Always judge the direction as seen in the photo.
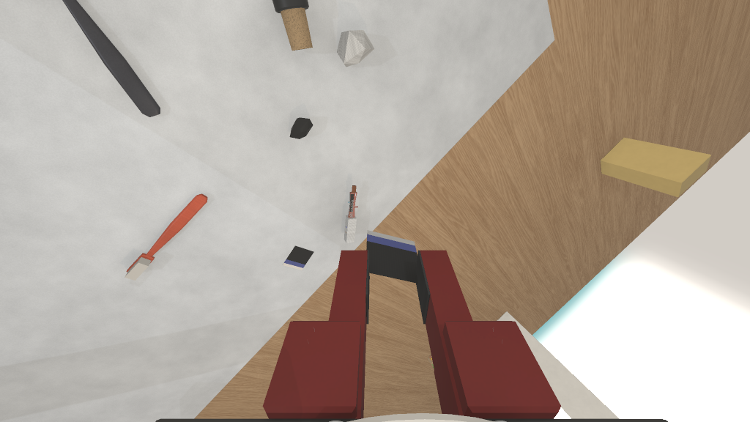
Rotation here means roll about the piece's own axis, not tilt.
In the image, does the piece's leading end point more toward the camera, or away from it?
away
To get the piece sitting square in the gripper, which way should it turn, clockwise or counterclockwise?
counterclockwise
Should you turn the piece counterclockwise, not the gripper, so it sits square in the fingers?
yes
